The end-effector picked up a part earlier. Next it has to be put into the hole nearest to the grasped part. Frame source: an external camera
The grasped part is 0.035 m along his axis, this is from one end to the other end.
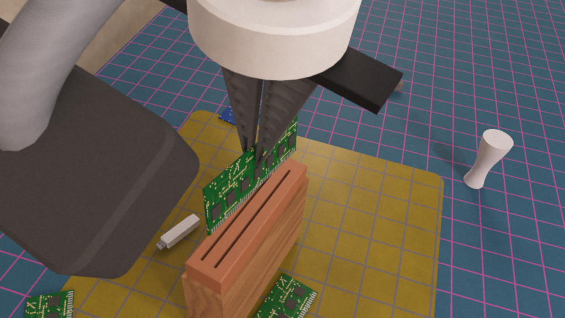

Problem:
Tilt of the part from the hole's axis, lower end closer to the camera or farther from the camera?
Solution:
Closer
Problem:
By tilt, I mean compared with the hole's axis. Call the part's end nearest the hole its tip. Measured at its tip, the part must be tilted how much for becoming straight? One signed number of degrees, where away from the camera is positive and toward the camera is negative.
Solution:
+9°
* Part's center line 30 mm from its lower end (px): (256, 149)
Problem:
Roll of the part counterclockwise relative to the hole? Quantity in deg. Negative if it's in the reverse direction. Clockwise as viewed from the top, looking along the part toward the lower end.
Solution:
-2
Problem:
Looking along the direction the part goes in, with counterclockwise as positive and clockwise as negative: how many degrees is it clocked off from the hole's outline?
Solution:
-2°
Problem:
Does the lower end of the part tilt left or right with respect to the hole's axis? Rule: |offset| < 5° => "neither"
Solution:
neither
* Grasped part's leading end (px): (256, 187)
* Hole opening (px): (256, 213)
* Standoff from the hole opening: 30.5 mm
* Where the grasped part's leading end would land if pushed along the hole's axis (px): (255, 216)
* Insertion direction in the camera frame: [-0.08, 0.69, 0.72]
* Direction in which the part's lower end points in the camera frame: [-0.02, 0.80, 0.60]
